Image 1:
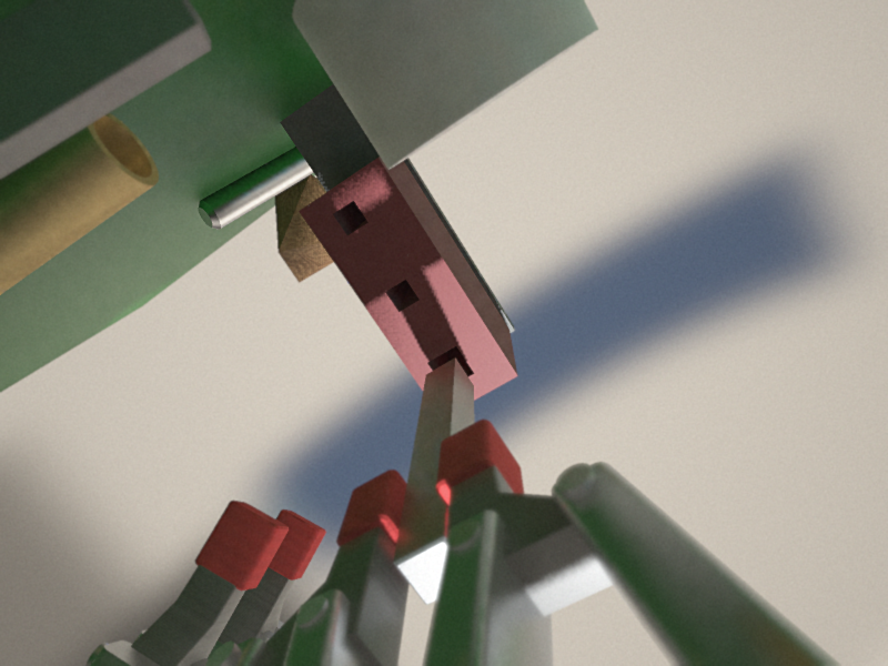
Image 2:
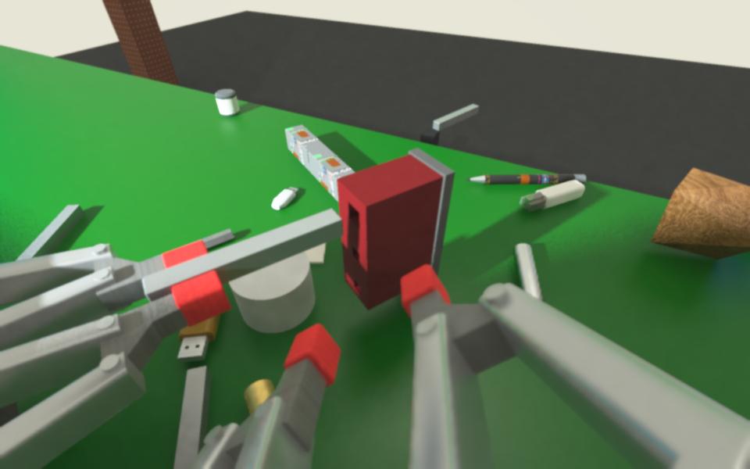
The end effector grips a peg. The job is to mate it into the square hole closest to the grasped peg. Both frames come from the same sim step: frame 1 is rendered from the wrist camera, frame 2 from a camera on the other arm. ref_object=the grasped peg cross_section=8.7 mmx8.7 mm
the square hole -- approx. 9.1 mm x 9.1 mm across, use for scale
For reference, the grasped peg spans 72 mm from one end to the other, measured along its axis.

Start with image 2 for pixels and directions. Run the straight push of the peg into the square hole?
Yes. It's lined up and straight, so push it straight in.
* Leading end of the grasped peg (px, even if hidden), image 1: x=449, y=379
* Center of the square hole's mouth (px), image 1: x=450, y=368
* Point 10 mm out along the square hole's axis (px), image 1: x=449, y=383
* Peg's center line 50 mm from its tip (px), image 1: x=441, y=487
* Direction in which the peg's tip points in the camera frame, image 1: [0.04, -0.31, 0.95]
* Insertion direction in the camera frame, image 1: [0.04, -0.31, 0.95]
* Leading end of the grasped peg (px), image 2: x=338, y=221
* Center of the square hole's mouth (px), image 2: x=354, y=215
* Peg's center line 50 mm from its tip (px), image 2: x=216, y=268
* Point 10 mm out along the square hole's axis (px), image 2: x=333, y=223
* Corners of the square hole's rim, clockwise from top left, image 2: x=348, y=201, x=359, y=212, x=359, y=229, x=349, y=218
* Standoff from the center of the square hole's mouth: 7.5 mm
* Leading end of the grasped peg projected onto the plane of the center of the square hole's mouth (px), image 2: x=354, y=215
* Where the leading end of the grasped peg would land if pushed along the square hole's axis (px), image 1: x=450, y=368
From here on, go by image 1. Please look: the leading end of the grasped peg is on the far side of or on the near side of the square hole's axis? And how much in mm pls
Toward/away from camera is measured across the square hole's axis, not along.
0.0 mm
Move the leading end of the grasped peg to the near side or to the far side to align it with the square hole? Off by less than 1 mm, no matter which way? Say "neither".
neither
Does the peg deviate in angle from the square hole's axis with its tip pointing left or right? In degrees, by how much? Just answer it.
0°
